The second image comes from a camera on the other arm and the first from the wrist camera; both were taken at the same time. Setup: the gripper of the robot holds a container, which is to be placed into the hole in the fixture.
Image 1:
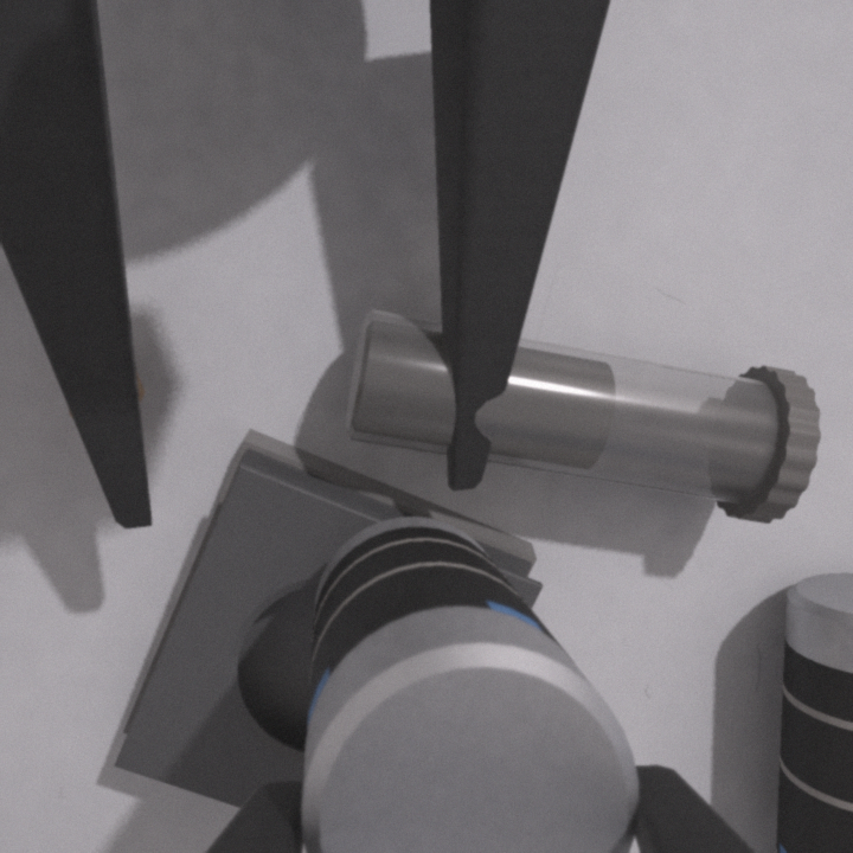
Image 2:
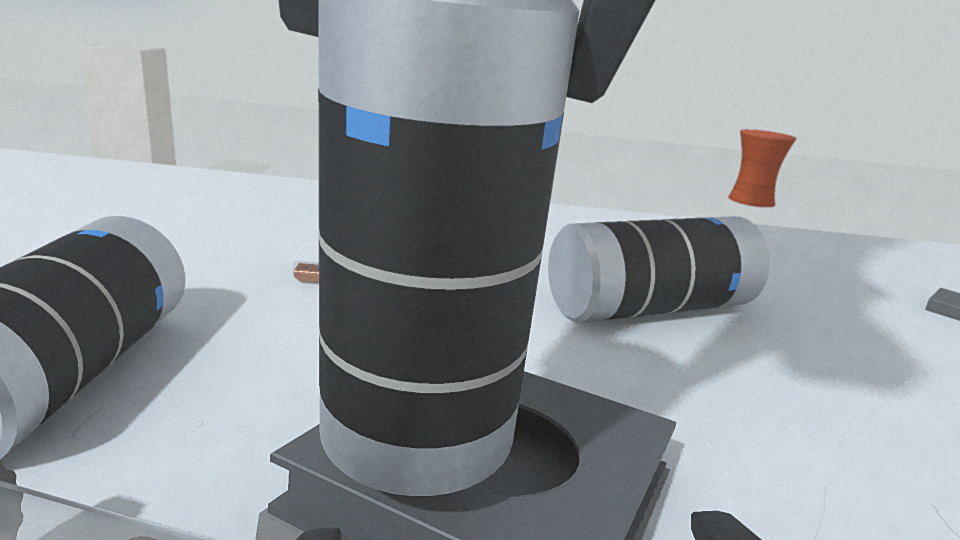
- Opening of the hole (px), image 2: [492, 435]
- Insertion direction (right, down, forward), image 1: [-0.08, -0.22, 0.97]
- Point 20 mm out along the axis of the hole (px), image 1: [332, 723]

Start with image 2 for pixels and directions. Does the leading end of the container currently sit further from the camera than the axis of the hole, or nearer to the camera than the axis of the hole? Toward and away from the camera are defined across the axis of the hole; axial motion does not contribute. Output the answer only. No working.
Nearer

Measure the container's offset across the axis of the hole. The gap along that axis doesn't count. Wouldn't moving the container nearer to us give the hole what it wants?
No
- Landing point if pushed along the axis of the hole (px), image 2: [412, 473]
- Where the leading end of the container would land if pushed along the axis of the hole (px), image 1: [406, 589]
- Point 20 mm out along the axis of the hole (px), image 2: [504, 358]
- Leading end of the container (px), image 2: [417, 433]
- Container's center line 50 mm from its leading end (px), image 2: [435, 199]
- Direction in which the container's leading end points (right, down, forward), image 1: [-0.10, -0.08, 0.99]
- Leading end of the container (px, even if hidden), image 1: [409, 608]
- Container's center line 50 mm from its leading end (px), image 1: [439, 701]
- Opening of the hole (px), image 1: [333, 674]
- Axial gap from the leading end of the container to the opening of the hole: 9.5 mm

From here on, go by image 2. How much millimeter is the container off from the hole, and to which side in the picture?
16.2 mm to the left

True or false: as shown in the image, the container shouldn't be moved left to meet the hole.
True

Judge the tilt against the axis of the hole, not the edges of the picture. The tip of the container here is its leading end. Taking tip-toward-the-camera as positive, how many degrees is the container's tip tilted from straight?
-8 degrees

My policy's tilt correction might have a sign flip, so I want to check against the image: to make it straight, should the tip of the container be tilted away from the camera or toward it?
The tip should be tilted toward the camera.

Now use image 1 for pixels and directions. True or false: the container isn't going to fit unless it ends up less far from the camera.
False

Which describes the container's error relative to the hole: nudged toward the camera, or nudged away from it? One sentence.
It's nudged toward the camera.
